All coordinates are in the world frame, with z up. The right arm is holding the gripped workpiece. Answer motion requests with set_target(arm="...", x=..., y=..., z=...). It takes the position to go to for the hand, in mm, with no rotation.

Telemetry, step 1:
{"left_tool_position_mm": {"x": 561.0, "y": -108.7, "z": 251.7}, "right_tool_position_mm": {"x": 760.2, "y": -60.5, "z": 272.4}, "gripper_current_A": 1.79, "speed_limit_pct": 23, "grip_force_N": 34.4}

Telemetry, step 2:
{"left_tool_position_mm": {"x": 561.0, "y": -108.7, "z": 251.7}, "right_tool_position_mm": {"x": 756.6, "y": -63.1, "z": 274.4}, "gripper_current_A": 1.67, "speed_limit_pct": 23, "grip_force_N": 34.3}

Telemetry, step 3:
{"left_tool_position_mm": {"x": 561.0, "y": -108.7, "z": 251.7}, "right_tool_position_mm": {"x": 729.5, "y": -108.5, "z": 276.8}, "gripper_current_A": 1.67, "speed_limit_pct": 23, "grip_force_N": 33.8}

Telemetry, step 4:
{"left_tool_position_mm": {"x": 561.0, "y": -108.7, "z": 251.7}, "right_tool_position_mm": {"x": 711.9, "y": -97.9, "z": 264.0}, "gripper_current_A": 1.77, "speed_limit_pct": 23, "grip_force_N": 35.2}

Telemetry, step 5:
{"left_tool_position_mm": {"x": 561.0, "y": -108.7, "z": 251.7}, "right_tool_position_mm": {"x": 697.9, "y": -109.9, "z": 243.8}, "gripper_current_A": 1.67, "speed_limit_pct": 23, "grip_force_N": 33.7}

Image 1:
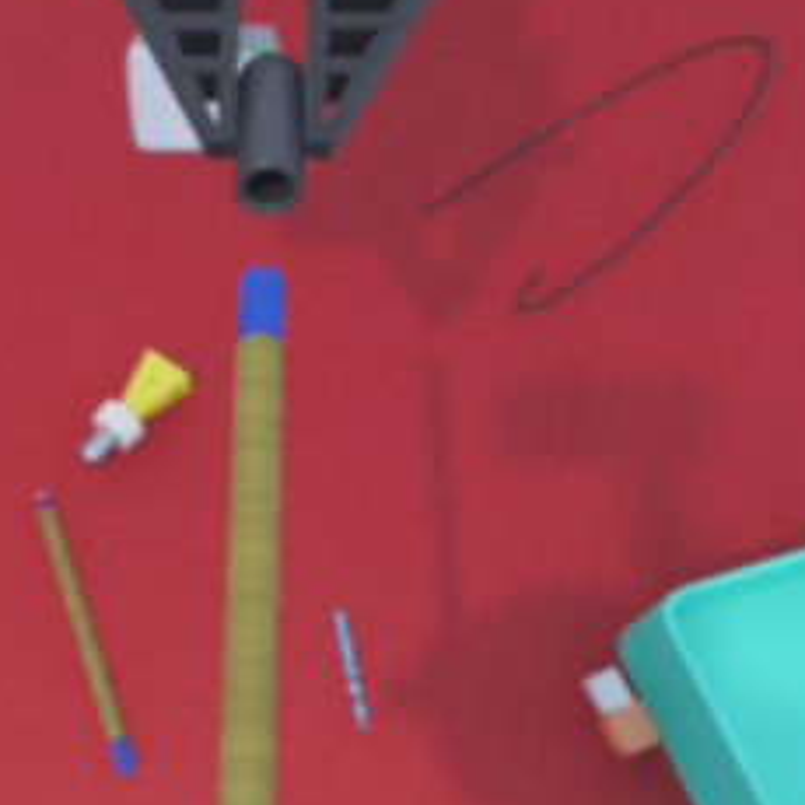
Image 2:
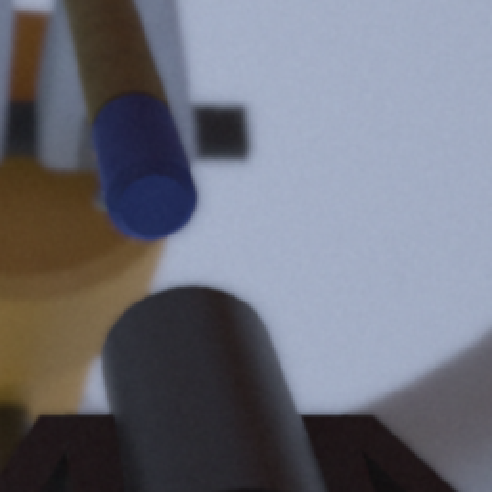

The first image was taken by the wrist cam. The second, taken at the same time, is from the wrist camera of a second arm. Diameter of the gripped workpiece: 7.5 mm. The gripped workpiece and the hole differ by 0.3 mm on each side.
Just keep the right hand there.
set_target(arm="right", x=697.9, y=-109.9, z=243.8)
